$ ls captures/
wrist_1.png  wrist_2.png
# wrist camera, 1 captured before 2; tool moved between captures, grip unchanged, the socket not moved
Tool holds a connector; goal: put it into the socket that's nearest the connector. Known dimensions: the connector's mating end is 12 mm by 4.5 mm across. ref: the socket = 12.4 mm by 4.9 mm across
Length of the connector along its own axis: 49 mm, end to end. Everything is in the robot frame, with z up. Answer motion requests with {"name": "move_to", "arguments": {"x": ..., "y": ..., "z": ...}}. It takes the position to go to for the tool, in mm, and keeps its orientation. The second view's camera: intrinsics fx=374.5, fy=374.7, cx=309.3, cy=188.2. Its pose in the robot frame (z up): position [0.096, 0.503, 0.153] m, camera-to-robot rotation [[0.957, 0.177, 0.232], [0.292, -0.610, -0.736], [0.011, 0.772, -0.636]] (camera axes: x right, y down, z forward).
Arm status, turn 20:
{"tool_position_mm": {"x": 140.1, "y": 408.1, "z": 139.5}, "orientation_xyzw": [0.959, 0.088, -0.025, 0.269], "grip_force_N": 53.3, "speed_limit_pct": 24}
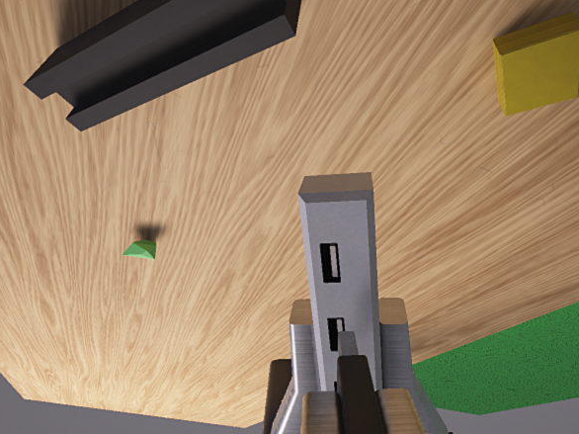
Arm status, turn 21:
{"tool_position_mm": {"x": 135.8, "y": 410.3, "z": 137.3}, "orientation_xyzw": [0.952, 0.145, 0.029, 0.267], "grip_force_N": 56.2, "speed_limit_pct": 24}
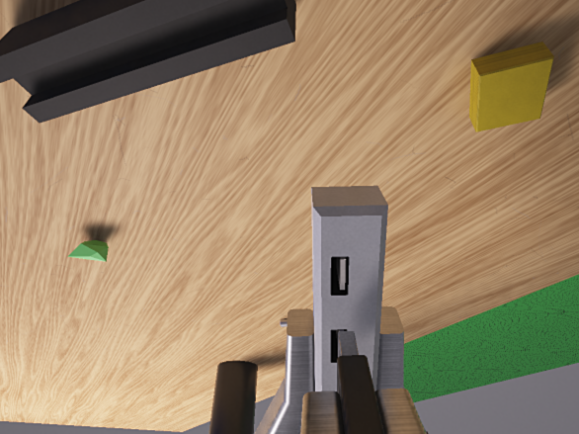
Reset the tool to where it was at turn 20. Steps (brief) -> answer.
Now at {"x": 135.8, "y": 410.3, "z": 137.3}
Move by {"x": 4.3, "y": -2.2, "z": 2.2}
x: 135.8 + 4.3 = 140.1
y: 410.3 - 2.2 = 408.1
z: 137.3 + 2.2 = 139.5
Answer: {"name": "move_to", "arguments": {"x": 140.1, "y": 408.1, "z": 139.5}}
